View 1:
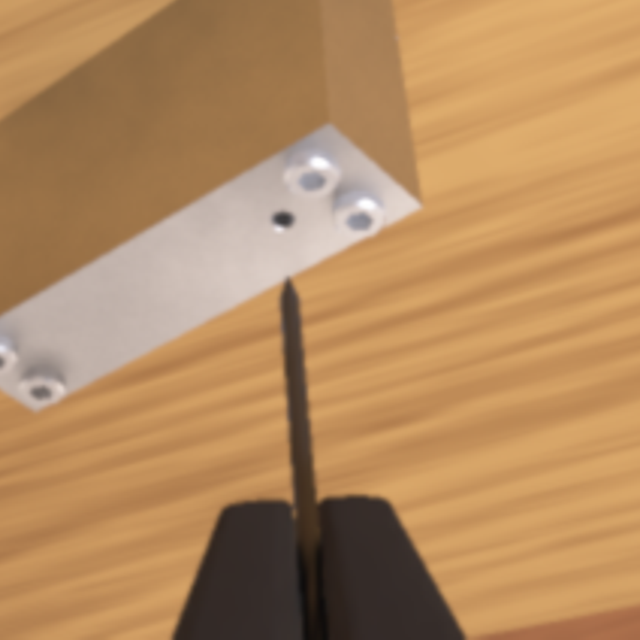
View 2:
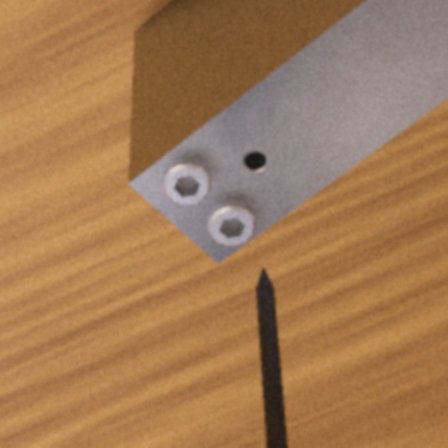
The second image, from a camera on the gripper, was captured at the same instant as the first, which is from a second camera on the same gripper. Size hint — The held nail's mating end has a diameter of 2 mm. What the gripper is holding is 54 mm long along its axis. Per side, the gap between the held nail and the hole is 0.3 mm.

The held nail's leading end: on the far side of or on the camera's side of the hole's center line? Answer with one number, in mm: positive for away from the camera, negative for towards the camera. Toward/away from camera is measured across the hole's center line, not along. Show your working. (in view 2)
View 2: leading end at (263,268), hole at (255,161)
View 1: leading end at (287,276), hole at (283,220)
Let g be the gap along the axis, d the offset away from view 2's camera, and s the offset to the right in view 2
s ≈ -0.8 mm
In view 2 it looks 11.3 mm out along the axis: 0.56 g + 0.83 d = 11.3
In view 1 it looks 5.3 mm out along the axis: 0.75 g - 0.66 d + 0.06 s = 5.3
Solving: g = 12.0 mm, d = 5.5 mm
Answer: 5.5
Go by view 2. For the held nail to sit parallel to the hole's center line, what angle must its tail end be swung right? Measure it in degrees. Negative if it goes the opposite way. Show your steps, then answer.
Leading end at (263,268)
20 mm back along its center line: (275,427)
If it were straight, that would be at (283,412)
The difference has a component of 9.4 px left
At about 11.0 px/mm, that's 9.4 / 11.0 = 0.9 mm
Its tail end leans asin(0.9 / 20) = 3° that way, so its leading end points right
Answer: 3
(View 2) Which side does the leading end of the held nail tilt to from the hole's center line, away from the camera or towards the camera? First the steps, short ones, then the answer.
Leading end at (263,268)
20 mm back along its center line: (275,427)
If it were straight, that would be at (283,412)
The difference has a component of 14.8 px away from the camera
At about 8.14 px/mm, that's 14.8 / 8.14 = 1.8 mm
Its tail end leans asin(1.8 / 20) = 5° that way, so its leading end points towards the camera
Answer: towards
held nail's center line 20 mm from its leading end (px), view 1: (301,456)
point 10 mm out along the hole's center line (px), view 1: (285,297)
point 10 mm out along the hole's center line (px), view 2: (262,214)
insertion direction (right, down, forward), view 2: [0.00, -0.42, 0.91]
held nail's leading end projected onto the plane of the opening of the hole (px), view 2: (254,202)
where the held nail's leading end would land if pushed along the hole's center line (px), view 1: (284,184)
